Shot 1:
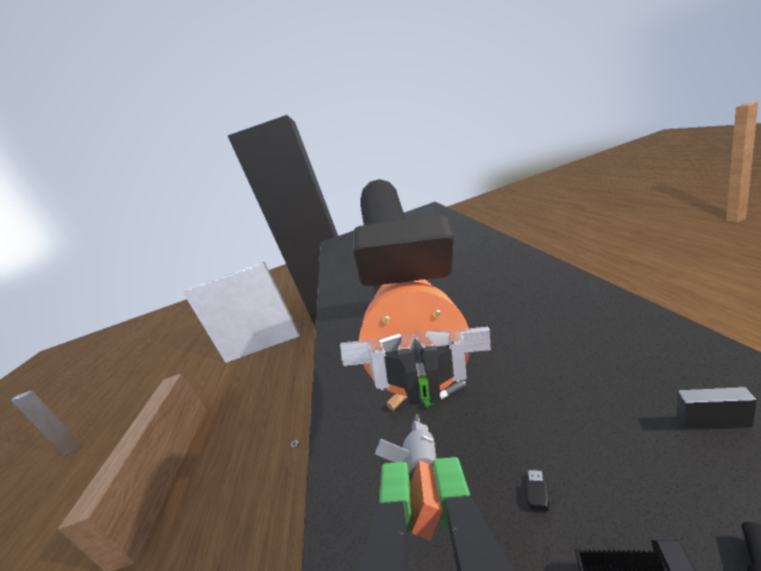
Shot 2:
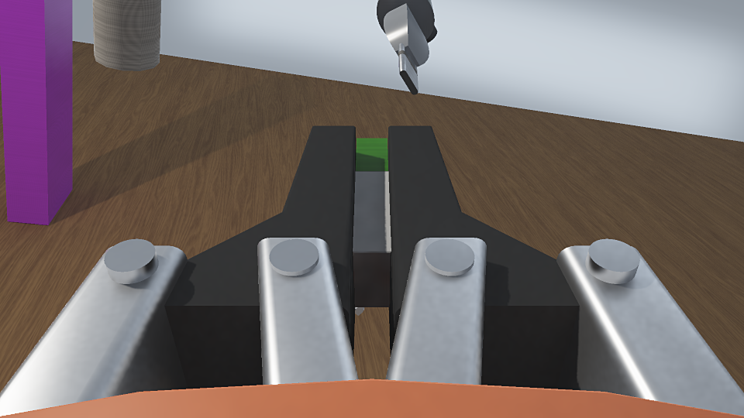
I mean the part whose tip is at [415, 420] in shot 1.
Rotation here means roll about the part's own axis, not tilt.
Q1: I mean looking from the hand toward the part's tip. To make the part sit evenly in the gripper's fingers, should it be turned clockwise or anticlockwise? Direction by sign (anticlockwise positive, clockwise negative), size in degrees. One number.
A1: 29
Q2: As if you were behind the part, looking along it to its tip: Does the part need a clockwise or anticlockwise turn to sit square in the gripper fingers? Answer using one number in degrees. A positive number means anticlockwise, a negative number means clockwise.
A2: 29
